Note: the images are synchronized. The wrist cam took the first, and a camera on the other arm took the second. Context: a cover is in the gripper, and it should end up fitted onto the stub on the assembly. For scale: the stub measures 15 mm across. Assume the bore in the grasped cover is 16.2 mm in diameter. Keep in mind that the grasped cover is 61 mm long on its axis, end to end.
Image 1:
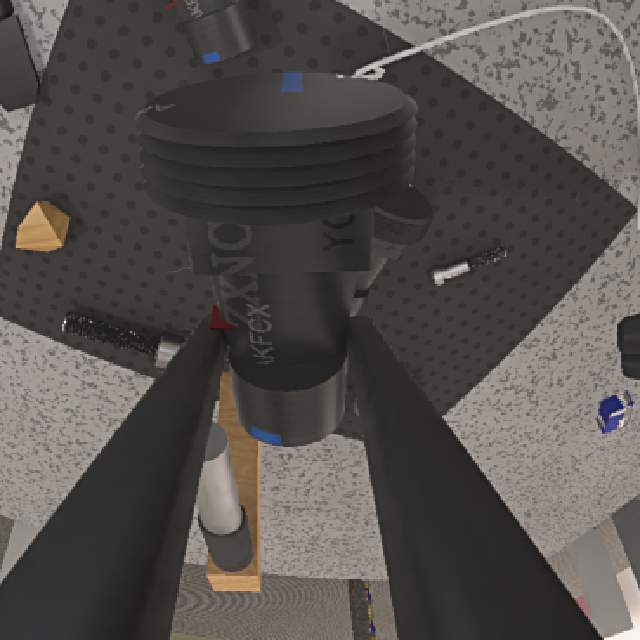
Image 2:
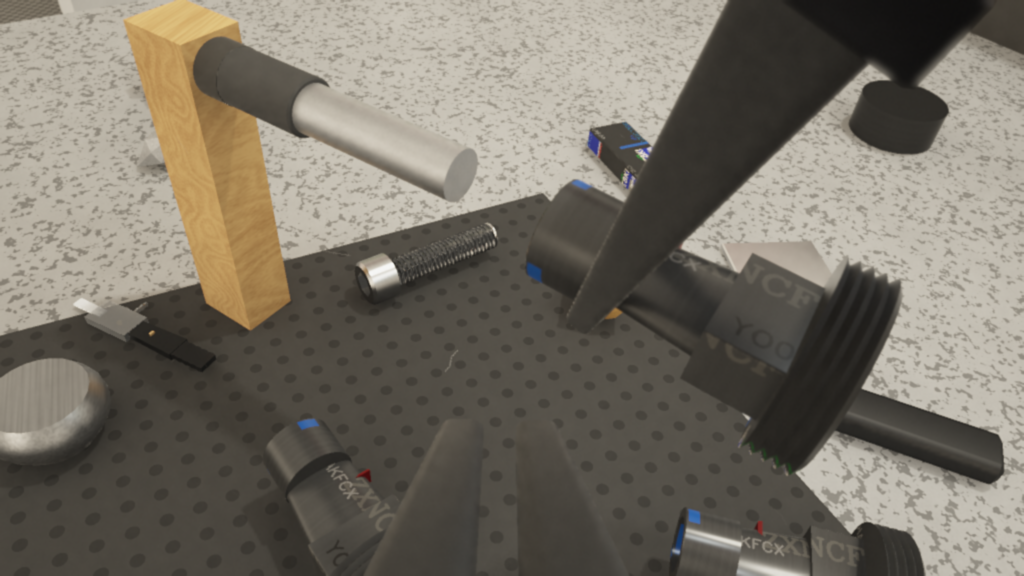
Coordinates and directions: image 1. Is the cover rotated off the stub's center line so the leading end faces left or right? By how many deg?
right, 1 deg
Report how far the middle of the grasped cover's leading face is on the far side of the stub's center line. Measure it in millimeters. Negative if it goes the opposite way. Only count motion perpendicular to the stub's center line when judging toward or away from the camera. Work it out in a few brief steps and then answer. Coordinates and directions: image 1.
Image 1: leading end at (290,406), stub at (201,440)
Image 2: leading end at (553,227), stub at (461,175)
Let g be the gap along the axis, d the offset away from image 1's camera, and s the offset to the right in image 1
s ≈ 21.9 mm
In image 1 it looks 2.6 mm out along the axis: 0.57 g + 0.82 d - 0.11 s = 2.6
In image 2 it looks 21.0 mm out along the axis: 0.88 g + 0.36 d - 0.31 s = 21.0
Solving: g = 40.6 mm, d = -22.1 mm
Answer: -22.1
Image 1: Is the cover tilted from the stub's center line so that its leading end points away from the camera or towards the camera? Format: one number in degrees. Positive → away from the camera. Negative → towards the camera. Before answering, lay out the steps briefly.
If it were straight, the cover would be seen about 37° from end-on
It's seen about 43° from end-on
Its tail end leans 43 - 37 = 6° away from the camera, so its leading end points towards the camera
Answer: -6
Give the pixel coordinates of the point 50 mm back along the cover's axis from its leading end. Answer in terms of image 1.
(278,169)
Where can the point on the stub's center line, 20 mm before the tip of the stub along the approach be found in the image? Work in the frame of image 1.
(191,398)
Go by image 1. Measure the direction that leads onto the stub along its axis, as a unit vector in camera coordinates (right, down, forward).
[0.00, 0.84, 0.54]
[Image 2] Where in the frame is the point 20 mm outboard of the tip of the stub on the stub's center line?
(525,204)
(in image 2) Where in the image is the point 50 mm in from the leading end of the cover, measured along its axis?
(786,349)
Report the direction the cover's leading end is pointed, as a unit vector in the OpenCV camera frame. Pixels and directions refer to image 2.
[-0.84, -0.47, 0.28]
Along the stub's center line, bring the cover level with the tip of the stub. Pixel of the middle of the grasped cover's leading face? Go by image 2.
(395,156)
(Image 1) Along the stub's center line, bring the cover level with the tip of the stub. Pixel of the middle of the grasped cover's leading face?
(291,497)
